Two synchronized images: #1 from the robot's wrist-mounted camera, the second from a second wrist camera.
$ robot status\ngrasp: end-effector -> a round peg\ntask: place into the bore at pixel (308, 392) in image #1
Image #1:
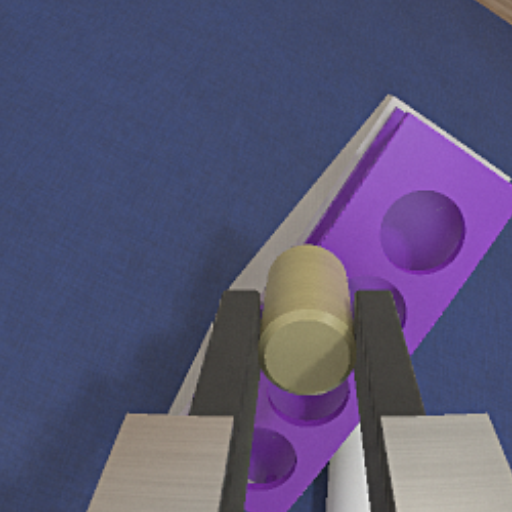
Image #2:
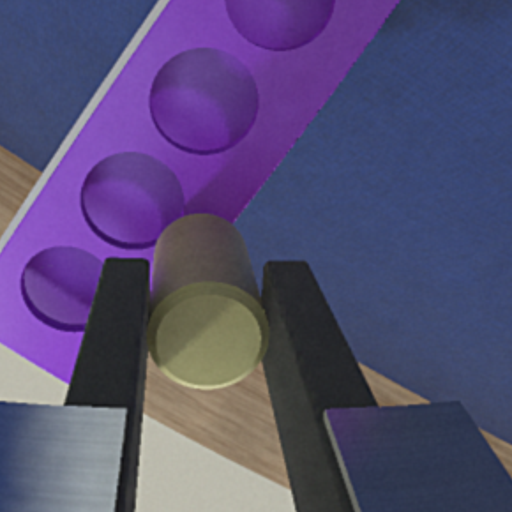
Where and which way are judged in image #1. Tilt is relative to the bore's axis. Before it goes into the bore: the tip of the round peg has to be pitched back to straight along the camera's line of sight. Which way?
Away from the lens
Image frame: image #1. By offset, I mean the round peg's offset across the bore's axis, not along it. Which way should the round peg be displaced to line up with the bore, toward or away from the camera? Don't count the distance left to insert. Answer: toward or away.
away
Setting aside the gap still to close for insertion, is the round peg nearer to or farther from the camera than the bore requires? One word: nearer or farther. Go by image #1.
nearer
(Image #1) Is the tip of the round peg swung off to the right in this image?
Yes.
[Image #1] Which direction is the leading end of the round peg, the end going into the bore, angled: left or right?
right
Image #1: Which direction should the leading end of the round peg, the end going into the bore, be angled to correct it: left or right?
left
